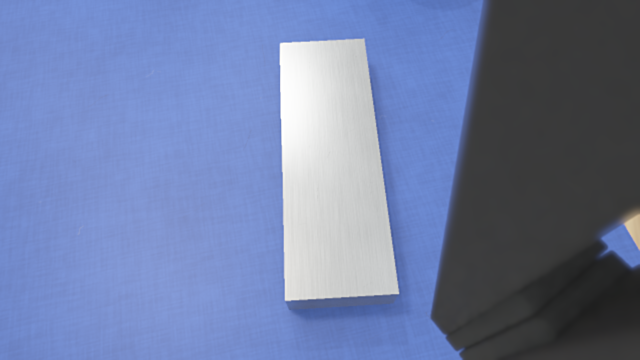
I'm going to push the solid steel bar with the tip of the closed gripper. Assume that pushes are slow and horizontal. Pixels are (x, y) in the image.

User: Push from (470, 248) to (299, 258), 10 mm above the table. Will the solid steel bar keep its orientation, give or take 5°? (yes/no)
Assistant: no
